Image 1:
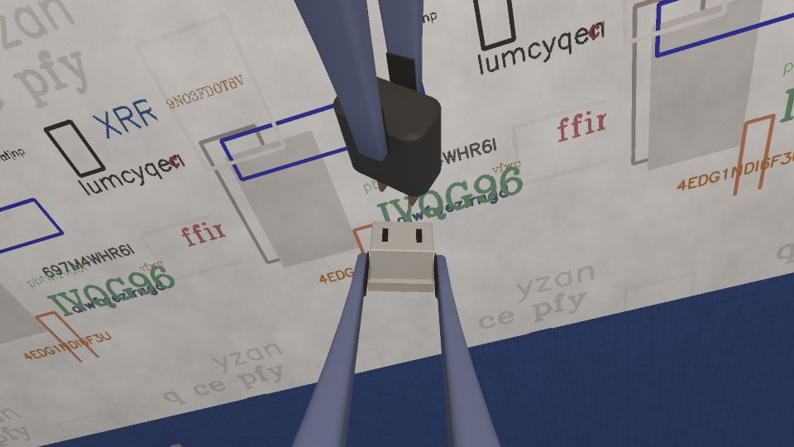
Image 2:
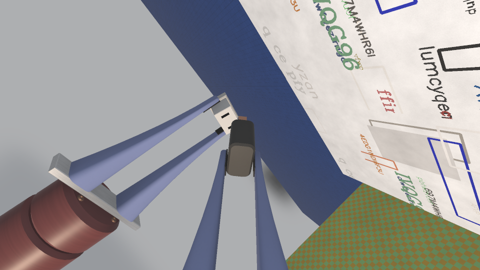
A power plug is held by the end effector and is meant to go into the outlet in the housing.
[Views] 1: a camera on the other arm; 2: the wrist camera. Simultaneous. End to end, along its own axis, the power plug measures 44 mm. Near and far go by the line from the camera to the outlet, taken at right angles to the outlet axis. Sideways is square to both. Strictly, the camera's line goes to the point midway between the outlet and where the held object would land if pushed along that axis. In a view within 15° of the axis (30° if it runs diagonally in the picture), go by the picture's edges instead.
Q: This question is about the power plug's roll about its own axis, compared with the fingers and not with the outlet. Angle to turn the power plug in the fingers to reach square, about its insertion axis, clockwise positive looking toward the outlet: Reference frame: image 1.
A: -5°

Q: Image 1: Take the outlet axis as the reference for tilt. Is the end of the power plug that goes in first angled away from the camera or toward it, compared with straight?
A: away

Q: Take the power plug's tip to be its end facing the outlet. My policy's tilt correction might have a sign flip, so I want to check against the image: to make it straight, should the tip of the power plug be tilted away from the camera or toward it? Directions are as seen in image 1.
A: The tip should be tilted toward the camera.

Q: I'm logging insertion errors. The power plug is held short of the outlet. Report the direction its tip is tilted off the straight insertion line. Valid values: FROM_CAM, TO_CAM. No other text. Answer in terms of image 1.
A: FROM_CAM

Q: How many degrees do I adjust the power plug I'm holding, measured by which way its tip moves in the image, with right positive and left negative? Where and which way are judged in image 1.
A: -6°

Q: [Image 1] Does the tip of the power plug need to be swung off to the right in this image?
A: No.

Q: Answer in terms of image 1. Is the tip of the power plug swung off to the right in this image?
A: Yes.

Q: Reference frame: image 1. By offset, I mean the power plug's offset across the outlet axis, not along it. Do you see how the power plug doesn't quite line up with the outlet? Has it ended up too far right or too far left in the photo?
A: It's ended up too far left.

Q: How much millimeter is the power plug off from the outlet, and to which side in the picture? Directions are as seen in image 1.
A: 1.0 mm to the left

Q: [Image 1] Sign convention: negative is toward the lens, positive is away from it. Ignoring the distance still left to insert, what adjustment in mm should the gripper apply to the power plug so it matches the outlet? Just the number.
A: -8.3

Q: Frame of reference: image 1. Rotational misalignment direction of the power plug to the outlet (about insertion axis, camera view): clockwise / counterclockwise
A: clockwise
